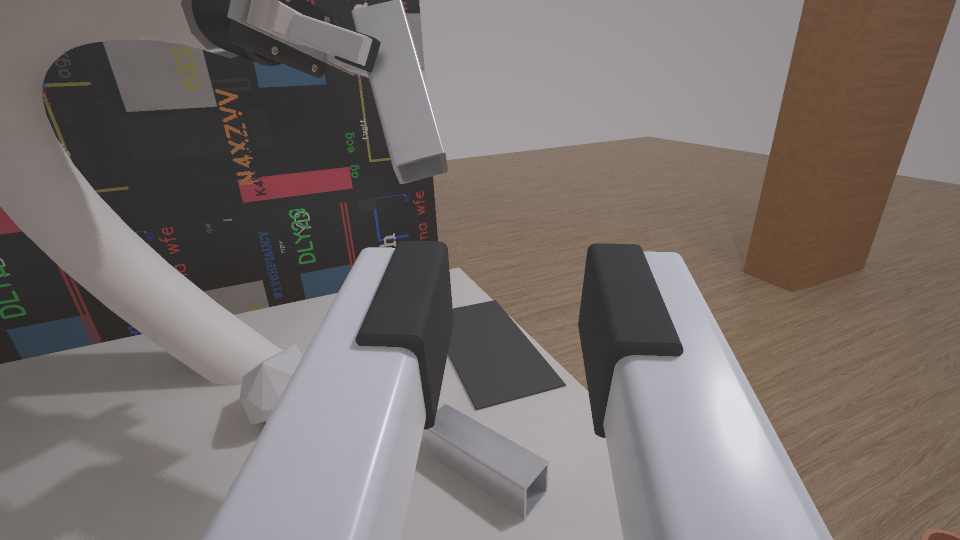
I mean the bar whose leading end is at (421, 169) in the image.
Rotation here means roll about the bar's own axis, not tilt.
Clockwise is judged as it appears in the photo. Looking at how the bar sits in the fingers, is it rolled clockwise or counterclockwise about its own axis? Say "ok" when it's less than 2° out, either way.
Clockwise
